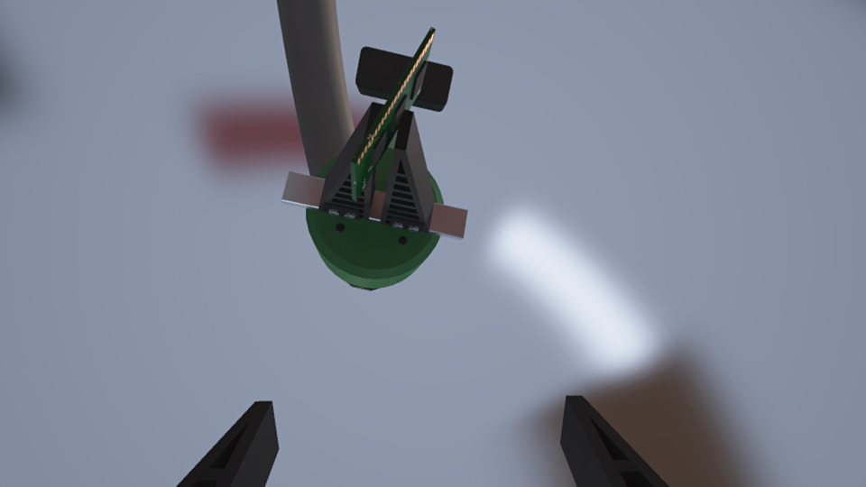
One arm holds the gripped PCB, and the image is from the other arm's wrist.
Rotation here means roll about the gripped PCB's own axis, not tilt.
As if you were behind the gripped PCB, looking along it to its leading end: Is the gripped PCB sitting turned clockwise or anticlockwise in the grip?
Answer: Anticlockwise
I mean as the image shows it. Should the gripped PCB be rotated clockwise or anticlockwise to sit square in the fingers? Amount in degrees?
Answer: 17 deg anticlockwise
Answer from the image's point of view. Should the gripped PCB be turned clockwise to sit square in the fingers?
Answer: No
